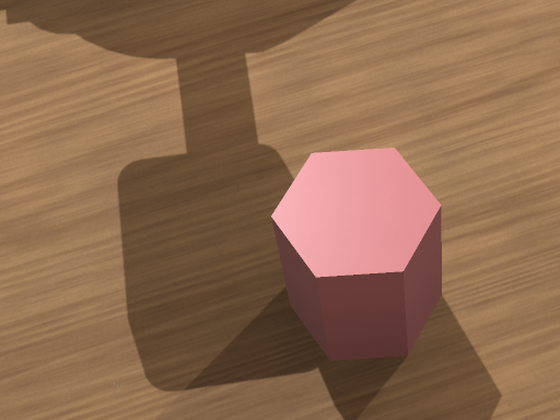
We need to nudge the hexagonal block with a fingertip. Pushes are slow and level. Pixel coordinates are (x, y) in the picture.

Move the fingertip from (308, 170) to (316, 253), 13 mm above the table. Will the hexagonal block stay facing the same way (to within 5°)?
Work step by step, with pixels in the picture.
In the picture, it goes mostly down.
The center of mass is at (361, 257). Projected to the push's height, it's at (363, 276).
The push's line passes left of the center of mass.
Pushing down, left of the center of mass, turns it counterclockwise.
Answer: No
